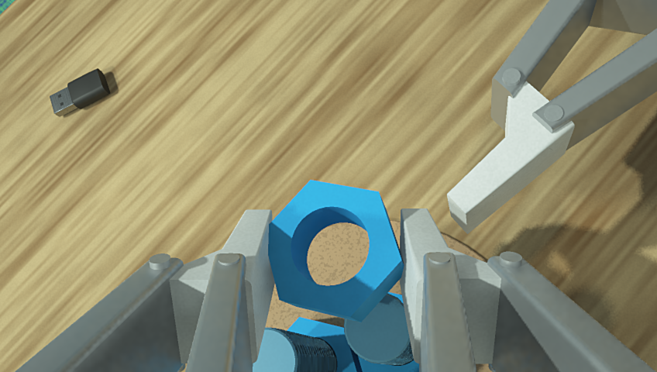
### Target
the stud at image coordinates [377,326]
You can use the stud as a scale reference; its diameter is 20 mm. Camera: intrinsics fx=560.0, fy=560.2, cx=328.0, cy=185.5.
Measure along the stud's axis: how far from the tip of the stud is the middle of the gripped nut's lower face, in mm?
Hard to tell when looking along the axis: about 4 to 21 mm. A side view would settle it.

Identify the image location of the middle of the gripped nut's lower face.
[342, 257]

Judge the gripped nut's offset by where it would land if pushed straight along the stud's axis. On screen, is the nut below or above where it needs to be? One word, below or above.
above

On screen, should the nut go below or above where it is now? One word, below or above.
below

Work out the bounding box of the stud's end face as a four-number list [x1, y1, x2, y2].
[346, 294, 410, 360]

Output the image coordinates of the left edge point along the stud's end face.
[346, 327]

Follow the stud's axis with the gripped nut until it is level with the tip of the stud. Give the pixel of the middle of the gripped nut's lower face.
[347, 262]

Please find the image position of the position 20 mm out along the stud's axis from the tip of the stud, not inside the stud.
[367, 320]

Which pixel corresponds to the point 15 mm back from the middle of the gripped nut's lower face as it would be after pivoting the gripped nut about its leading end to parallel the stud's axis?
[331, 246]

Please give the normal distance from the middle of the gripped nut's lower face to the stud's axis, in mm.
20 mm
